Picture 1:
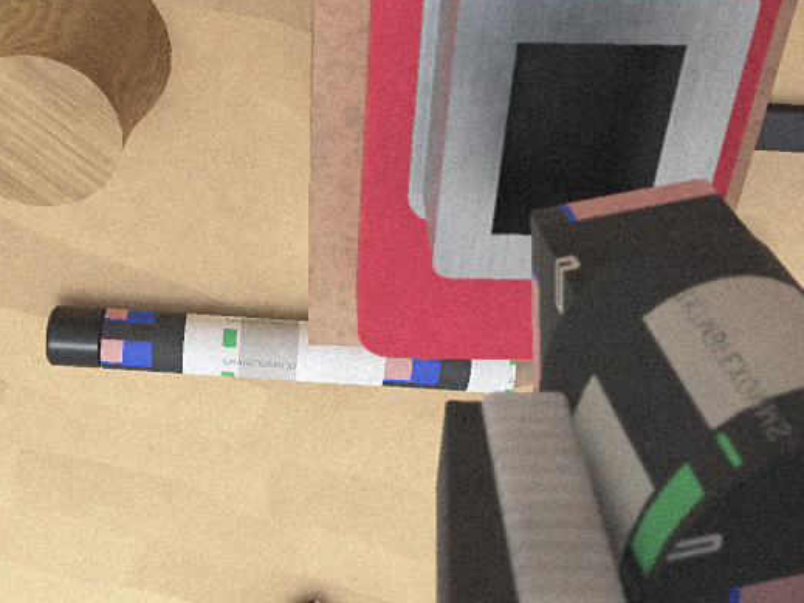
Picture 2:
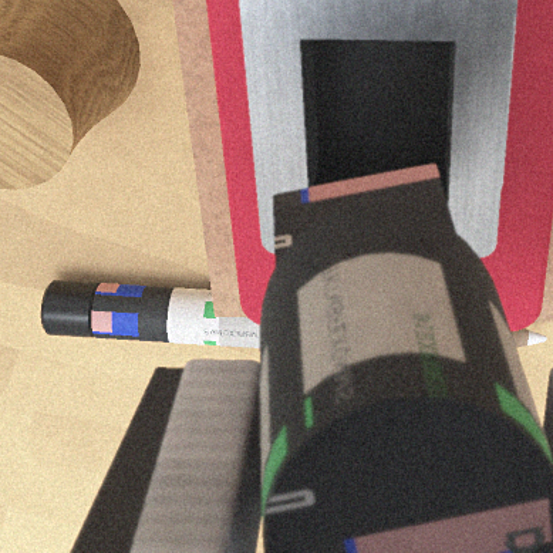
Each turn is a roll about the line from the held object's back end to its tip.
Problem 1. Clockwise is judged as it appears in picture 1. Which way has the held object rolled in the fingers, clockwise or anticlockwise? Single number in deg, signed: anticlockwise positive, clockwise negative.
+9
